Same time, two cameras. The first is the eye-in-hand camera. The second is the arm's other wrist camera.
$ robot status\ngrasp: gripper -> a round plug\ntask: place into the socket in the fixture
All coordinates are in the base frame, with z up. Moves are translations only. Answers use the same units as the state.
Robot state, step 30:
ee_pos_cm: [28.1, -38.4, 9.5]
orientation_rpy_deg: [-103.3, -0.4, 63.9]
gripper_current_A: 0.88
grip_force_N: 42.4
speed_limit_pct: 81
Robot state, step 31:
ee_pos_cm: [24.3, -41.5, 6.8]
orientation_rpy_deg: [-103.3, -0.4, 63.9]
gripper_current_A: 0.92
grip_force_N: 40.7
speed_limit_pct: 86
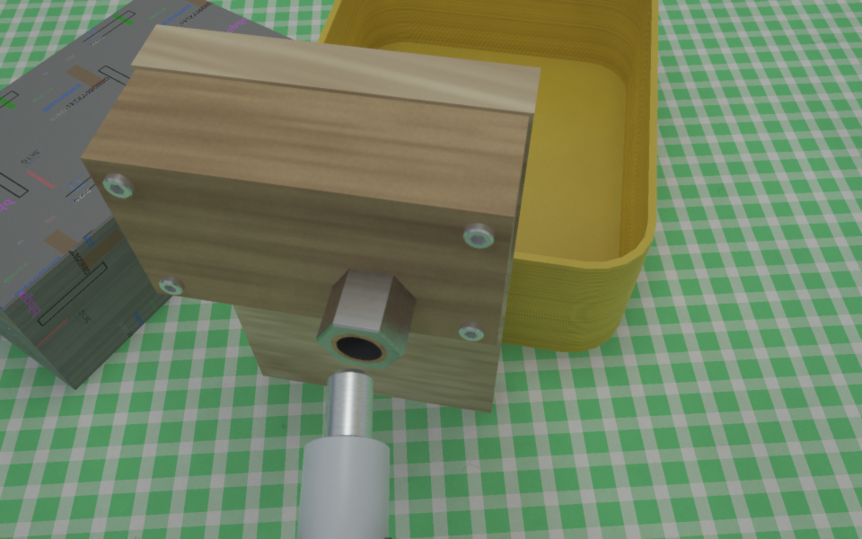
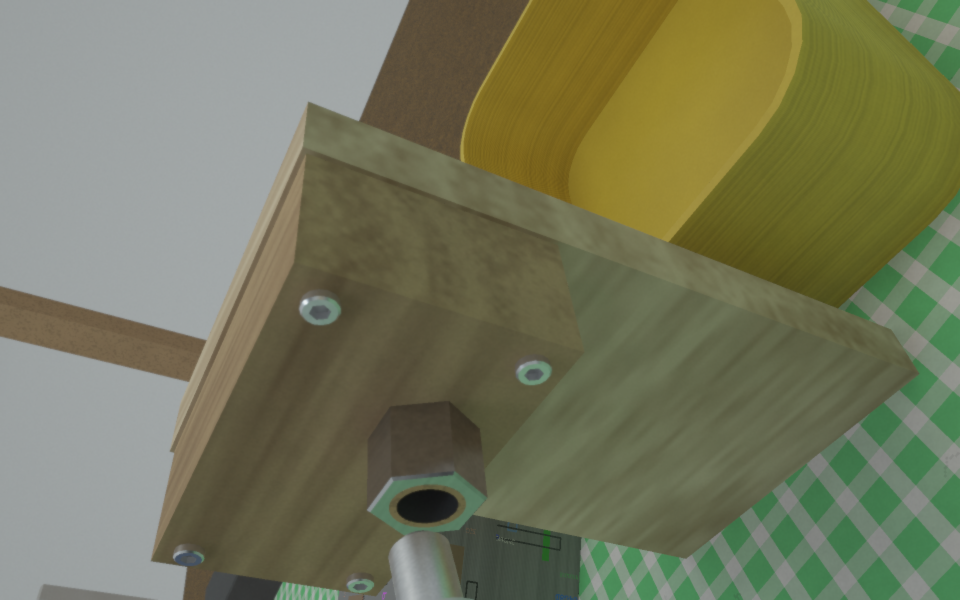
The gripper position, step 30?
[28.1, -38.4, 9.5]
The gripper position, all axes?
[24.3, -41.5, 6.8]
